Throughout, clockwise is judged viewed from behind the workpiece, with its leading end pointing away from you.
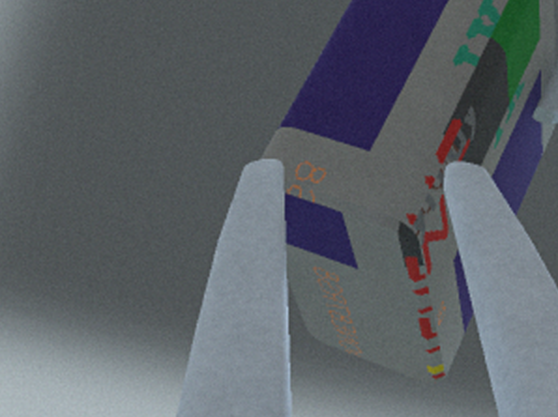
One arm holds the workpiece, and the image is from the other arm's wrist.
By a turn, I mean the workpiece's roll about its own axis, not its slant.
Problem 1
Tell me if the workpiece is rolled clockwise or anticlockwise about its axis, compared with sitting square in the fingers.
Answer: Clockwise
